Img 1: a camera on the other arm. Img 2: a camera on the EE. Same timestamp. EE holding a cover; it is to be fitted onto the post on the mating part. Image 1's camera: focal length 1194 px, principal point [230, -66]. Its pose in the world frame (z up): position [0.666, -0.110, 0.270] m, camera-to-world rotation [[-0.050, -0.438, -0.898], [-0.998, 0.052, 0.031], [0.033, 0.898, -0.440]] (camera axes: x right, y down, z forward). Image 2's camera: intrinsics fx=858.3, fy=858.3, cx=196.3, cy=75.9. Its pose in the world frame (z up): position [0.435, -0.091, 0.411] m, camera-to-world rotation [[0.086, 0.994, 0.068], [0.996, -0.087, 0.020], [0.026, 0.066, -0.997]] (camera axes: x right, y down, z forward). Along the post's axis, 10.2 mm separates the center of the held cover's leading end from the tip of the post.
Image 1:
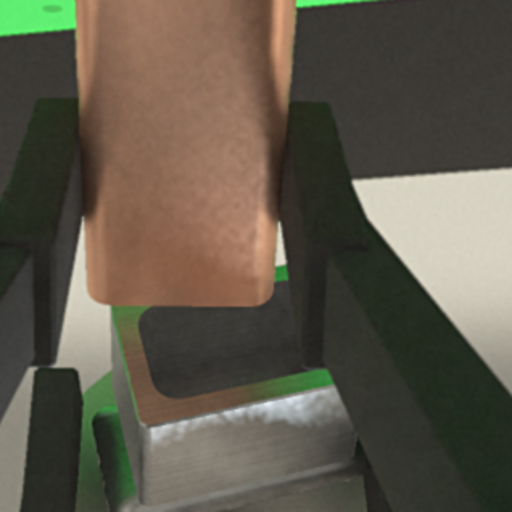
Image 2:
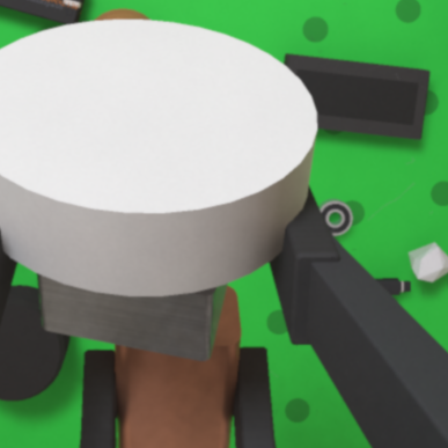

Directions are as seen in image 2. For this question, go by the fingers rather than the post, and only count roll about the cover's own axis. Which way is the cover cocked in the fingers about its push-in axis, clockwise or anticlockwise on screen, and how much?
clockwise, 14.5°
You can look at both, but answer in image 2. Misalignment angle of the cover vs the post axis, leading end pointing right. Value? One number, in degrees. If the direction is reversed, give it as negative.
0.0
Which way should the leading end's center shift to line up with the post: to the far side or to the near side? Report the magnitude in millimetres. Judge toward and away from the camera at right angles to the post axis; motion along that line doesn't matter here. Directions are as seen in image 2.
4.8 mm to the far side
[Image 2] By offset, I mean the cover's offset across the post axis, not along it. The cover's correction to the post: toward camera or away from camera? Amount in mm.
Away from camera, 4.8 mm.
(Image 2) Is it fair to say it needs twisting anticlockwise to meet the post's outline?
Yes
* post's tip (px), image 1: [180, 260]
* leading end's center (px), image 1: [235, 336]
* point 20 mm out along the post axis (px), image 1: [179, 353]
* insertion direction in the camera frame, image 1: [0.04, -0.84, -0.54]
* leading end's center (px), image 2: [138, 299]
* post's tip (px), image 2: [177, 314]
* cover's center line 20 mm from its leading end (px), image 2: [138, 225]
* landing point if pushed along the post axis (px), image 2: [139, 333]
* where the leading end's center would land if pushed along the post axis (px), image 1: [237, 287]
